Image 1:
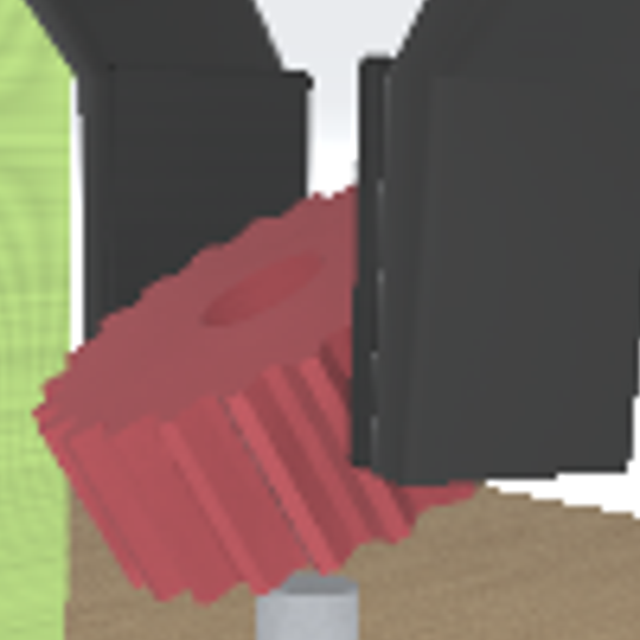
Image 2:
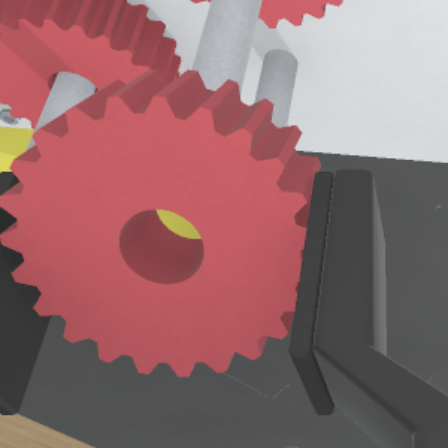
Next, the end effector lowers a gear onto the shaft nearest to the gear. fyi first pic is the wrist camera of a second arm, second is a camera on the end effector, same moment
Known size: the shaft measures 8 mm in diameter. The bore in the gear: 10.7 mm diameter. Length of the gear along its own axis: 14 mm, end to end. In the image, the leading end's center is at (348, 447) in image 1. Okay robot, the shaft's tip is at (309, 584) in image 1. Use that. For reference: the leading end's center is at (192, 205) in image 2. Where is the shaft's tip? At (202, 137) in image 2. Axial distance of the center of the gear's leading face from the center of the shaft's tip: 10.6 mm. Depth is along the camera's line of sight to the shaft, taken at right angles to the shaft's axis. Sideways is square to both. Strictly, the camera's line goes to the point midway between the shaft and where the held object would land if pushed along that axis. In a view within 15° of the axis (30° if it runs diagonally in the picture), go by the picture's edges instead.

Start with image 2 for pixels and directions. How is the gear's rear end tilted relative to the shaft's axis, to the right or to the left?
left

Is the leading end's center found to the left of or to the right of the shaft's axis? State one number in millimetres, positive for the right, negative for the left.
1.1

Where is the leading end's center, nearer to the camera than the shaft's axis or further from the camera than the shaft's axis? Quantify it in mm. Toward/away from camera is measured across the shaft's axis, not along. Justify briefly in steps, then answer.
Image 2: leading end at (192, 205), shaft at (202, 137)
Image 1: leading end at (348, 447), shaft at (309, 584)
Let g be the gap along the axis, d the offset away from image 2's camera, and s the offset to the right in image 2
s ≈ 1.1 mm
In image 2 it looks 10.0 mm out along the axis: 0.78 g + 0.62 d = 10.0
In image 1 it looks 2.6 mm across the axis (right is positive): 1.0 d - 0.09 s = 2.6
Solving: g = 10.7 mm, d = 2.7 mm
So: further, 2.7 mm

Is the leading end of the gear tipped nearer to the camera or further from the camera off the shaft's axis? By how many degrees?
further, 30 degrees
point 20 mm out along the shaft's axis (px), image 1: (319, 327)
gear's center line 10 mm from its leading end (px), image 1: (289, 338)
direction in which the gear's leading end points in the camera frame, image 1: [0.51, 0.80, 0.31]
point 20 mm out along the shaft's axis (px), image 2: (173, 248)
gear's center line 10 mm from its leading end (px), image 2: (172, 233)
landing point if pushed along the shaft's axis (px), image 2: (206, 149)
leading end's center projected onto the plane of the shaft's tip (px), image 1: (342, 581)

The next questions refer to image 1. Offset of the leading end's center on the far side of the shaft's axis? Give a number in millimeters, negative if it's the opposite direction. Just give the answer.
1.3

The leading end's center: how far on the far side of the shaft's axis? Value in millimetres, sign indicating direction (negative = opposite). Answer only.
1.3
